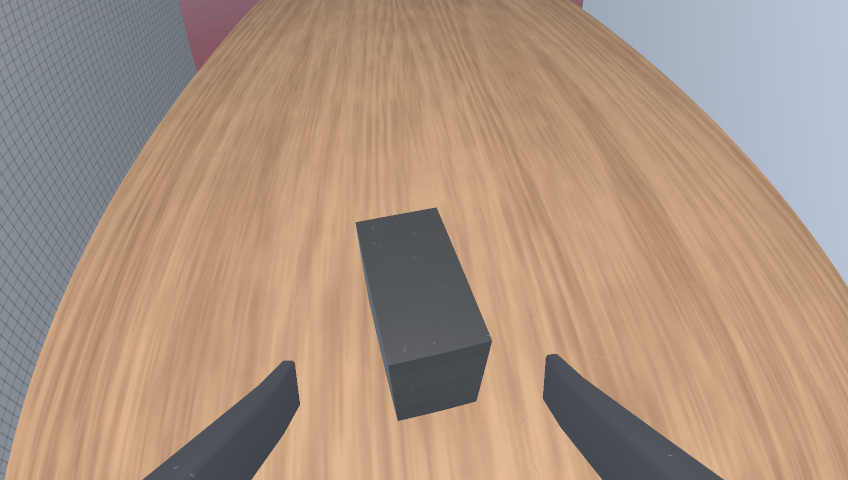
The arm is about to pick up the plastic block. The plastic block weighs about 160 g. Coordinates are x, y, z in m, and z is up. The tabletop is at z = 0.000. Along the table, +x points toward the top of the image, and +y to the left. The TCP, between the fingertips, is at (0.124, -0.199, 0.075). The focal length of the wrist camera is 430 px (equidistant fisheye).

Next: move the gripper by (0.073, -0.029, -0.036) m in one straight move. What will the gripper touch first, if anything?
The plastic block
